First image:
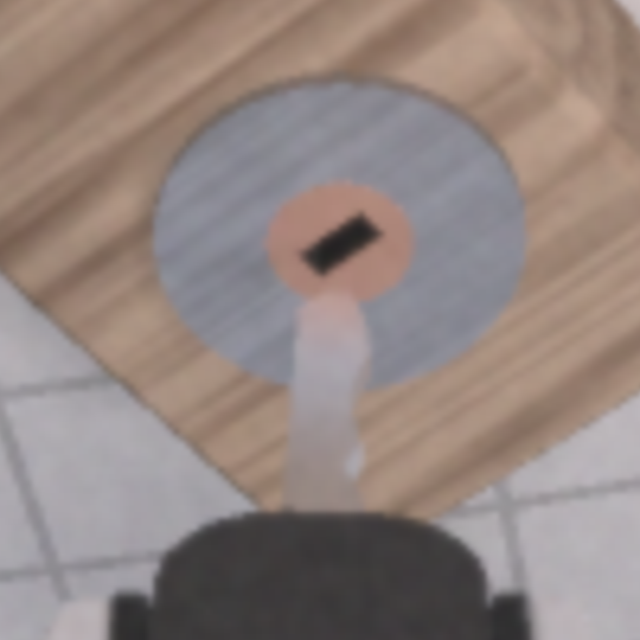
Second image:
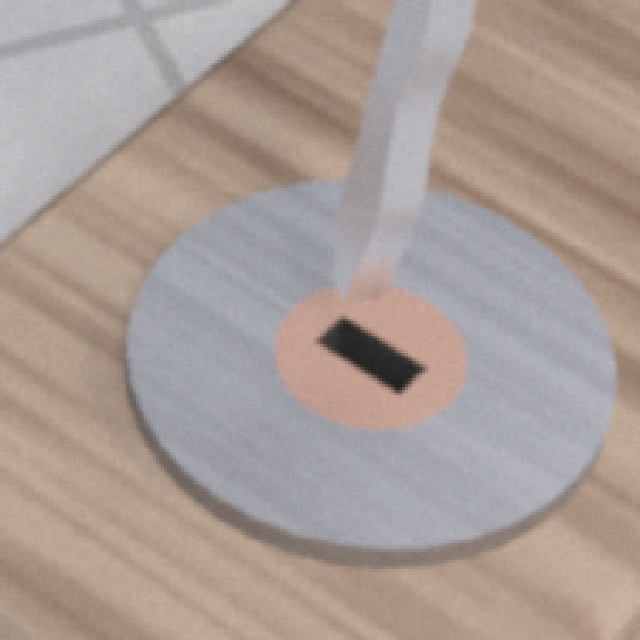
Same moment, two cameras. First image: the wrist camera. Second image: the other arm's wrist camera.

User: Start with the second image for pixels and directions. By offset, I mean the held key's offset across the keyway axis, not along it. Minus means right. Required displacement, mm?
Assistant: -2 mm
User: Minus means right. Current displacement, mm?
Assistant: 2 mm
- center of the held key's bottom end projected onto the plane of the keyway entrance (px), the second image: (344, 355)
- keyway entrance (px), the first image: (340, 244)
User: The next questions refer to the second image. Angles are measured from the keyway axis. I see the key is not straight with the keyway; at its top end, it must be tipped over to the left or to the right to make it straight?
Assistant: It must be tipped to the left.
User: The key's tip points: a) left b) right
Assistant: a
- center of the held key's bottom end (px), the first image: (338, 303)
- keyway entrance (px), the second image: (370, 355)
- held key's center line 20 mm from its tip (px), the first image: (330, 443)
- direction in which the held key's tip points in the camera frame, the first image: [0.03, -0.37, 0.93]
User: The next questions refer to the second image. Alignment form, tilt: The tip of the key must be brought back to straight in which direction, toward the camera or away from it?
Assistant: The tip must be brought back 4° away from the camera.
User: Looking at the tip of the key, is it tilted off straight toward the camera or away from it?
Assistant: Toward
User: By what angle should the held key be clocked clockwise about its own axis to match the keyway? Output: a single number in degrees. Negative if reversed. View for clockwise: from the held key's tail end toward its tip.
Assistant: -40
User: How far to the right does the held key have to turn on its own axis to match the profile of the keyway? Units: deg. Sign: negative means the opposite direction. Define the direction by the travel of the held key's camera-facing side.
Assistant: 40
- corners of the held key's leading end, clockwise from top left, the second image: (334, 279), (373, 277), (380, 298), (341, 300)
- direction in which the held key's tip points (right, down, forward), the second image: [-0.08, 0.57, 0.81]
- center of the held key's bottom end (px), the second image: (357, 288)
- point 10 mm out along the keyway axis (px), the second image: (393, 243)
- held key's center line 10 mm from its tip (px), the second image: (393, 164)
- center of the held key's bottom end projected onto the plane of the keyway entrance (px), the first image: (337, 261)
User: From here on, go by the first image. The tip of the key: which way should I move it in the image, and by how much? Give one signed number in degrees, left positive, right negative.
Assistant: 2°
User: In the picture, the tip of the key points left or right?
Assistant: right
